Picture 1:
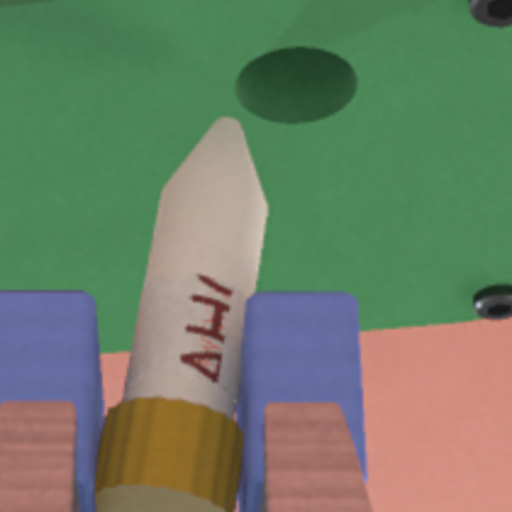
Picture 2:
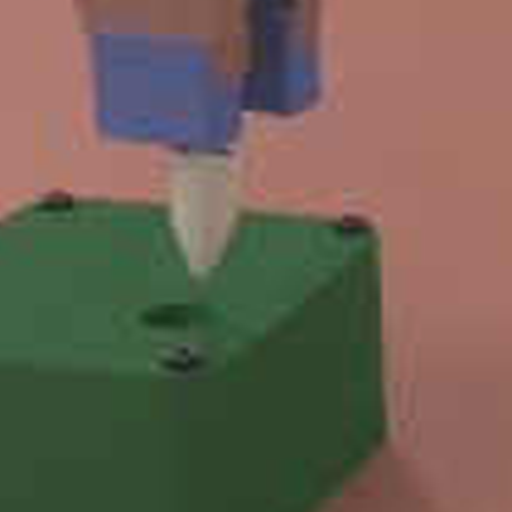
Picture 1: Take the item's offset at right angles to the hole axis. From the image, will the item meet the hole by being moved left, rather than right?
No

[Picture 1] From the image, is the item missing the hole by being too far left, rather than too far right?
Yes

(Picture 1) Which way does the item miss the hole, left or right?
left

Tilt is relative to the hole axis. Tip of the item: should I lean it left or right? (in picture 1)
Left.
